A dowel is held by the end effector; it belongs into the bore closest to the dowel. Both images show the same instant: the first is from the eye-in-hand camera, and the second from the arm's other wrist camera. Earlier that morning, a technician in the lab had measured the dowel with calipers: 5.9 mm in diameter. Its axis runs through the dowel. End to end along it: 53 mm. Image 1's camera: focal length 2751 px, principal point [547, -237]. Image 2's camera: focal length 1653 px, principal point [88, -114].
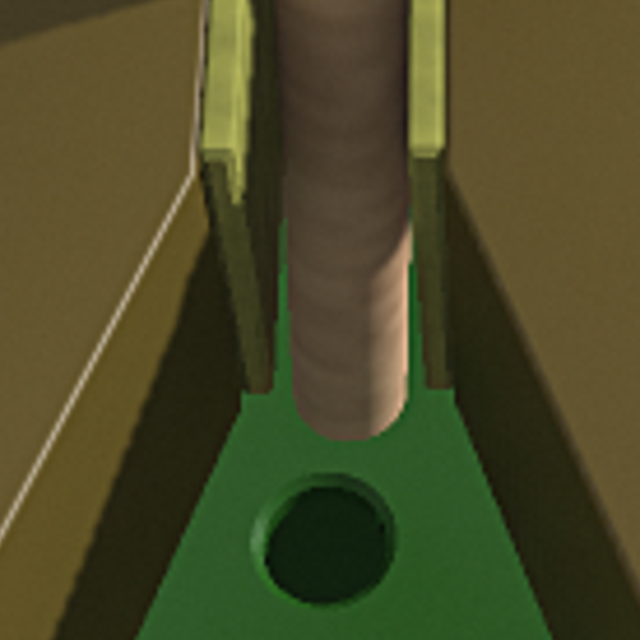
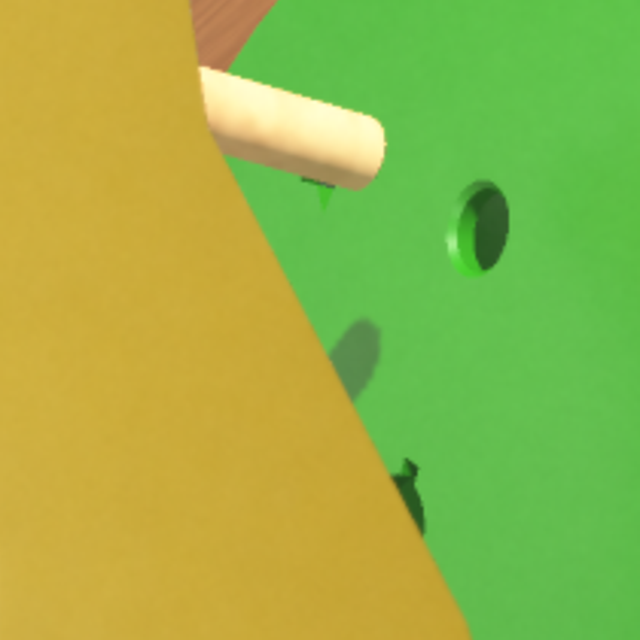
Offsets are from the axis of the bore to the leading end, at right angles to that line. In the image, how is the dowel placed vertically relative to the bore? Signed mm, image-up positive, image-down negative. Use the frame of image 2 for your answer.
+3.6 mm

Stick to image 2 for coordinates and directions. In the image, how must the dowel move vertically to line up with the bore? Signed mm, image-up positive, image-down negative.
-3.6 mm

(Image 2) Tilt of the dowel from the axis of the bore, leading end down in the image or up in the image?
Down

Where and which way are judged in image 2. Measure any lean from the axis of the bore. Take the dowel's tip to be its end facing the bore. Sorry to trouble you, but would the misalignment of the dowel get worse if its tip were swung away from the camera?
Yes

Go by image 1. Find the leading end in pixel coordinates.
[349, 391]

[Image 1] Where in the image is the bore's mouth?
[324, 540]

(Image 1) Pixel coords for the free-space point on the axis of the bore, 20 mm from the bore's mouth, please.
[299, 374]

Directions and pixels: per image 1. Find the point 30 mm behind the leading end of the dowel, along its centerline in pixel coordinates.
[345, 81]

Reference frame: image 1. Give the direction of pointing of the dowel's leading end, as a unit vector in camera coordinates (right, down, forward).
[-0.05, 0.63, 0.77]

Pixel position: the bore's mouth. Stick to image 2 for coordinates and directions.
[477, 228]

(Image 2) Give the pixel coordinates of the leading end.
[364, 154]

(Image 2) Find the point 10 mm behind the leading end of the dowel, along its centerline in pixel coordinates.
[259, 123]

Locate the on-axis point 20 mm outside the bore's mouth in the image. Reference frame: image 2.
[266, 178]

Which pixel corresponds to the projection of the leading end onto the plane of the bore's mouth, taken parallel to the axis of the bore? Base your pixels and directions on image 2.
[486, 184]

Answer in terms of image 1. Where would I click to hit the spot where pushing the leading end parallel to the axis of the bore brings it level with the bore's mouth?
[361, 487]
